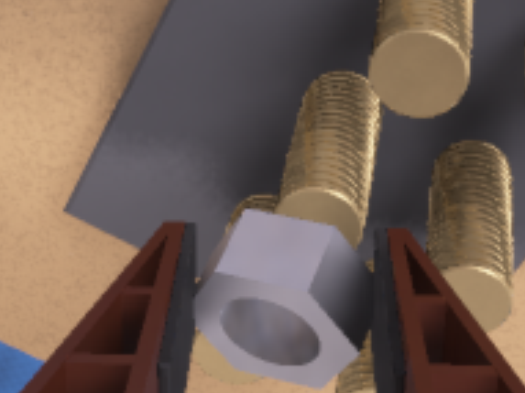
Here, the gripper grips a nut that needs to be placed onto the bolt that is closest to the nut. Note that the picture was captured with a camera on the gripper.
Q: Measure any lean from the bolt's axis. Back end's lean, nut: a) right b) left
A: b

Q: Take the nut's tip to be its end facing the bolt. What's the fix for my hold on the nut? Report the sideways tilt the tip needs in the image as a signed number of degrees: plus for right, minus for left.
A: -9°

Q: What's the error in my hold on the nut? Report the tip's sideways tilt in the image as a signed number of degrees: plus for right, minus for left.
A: 9°

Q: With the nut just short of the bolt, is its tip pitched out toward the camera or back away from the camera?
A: Out toward the camera

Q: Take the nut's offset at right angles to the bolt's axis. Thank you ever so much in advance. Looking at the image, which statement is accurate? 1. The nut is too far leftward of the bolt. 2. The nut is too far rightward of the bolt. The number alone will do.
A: 1

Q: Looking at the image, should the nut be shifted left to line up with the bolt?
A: No

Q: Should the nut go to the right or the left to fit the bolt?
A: It should go to the right.

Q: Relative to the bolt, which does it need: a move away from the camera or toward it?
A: toward

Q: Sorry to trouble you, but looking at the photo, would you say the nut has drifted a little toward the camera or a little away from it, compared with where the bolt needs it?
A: away
